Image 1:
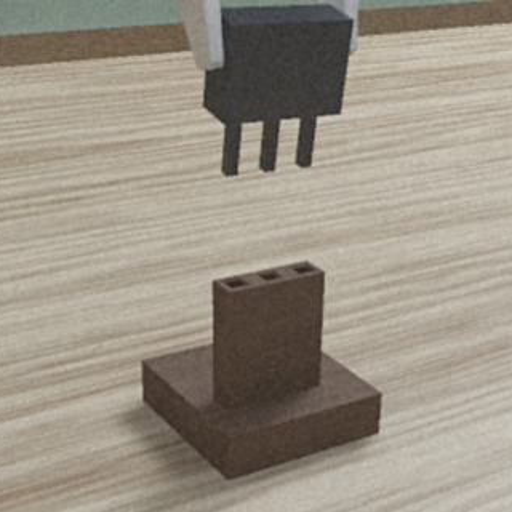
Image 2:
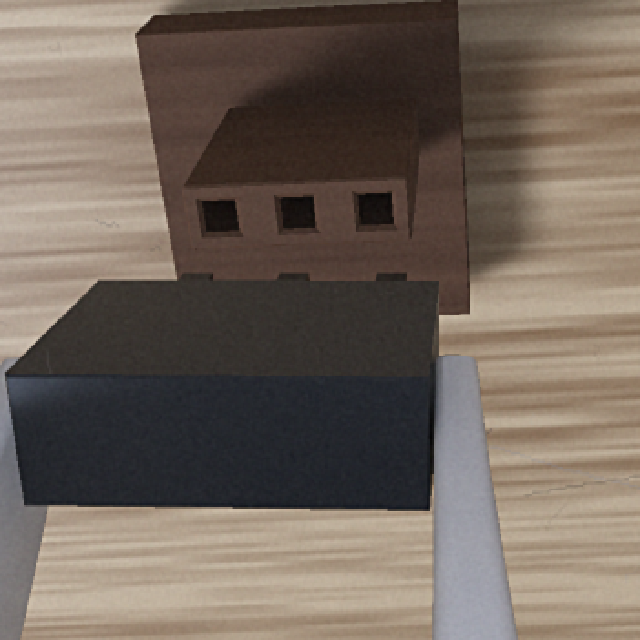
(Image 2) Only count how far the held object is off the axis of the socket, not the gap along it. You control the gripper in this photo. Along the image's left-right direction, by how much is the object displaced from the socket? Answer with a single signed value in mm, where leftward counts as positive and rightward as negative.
-3 mm
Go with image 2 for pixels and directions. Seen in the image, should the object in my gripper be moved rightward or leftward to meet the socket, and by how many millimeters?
Leftward, 3 mm
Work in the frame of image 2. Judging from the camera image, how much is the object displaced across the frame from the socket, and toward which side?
3 mm toward the right
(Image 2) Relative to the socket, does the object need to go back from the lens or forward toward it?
Back from the lens, 6 mm.
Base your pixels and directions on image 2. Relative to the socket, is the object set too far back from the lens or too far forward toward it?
Too far forward toward the lens, 6 mm.
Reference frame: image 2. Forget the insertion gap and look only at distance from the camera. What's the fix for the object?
Move it away from the camera.
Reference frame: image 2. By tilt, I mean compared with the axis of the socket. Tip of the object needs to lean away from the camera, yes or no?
No
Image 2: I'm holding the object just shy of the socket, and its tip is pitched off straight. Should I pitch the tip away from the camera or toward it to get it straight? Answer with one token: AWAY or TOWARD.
TOWARD
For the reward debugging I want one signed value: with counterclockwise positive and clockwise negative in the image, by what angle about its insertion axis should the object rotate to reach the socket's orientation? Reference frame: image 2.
2°
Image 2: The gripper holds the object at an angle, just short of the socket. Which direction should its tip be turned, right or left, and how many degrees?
Left, 3 degrees
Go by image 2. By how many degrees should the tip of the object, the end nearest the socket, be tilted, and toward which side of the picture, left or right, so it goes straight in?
3° to the left
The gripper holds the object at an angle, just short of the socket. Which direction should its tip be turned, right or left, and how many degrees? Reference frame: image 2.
Left, 3 degrees
